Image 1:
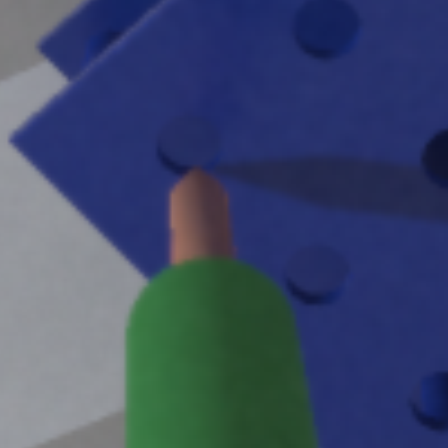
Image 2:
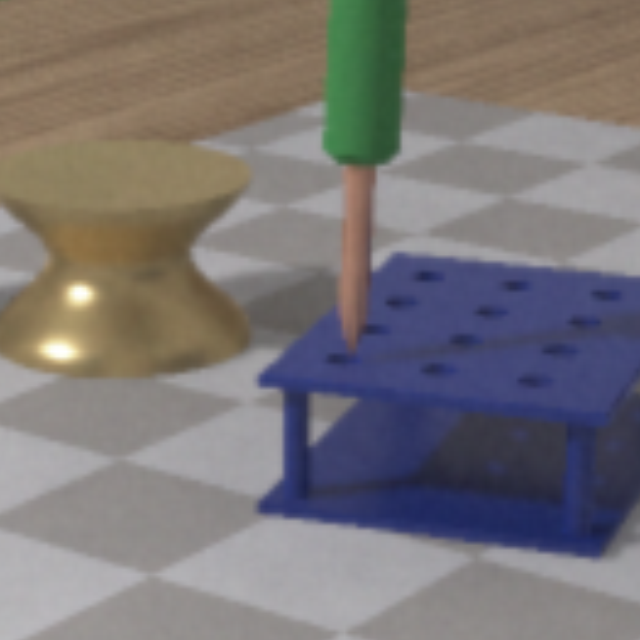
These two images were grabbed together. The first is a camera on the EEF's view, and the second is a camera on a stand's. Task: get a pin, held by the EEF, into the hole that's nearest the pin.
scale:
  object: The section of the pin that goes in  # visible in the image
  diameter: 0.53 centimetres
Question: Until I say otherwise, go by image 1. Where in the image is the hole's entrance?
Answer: (189,146)

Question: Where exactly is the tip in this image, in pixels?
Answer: (196,170)

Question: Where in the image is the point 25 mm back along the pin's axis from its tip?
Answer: (206,277)

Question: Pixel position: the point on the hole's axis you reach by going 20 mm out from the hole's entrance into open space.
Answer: (178,242)

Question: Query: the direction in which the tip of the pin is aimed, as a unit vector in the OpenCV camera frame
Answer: [0.01, -0.14, 0.99]

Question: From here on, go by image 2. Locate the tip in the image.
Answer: (352,355)

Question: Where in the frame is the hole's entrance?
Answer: (343,359)

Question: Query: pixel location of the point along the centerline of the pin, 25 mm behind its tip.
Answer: (358,217)

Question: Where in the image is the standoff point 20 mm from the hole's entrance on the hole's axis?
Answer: (344,251)

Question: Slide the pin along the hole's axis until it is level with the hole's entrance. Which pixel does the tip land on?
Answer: (351,361)

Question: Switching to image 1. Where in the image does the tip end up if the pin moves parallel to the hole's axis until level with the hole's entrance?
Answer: (196,165)

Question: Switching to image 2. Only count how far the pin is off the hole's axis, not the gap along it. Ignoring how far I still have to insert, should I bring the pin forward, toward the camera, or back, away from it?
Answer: I should bring it back.

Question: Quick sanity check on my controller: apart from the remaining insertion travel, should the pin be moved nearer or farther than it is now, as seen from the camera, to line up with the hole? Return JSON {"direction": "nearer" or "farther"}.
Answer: {"direction": "farther"}

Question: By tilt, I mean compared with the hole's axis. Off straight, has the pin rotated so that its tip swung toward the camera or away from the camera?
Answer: Toward the camera

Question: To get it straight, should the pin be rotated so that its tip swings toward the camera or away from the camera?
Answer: Away from the camera

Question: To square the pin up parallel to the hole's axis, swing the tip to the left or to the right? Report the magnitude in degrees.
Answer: 1.9° right
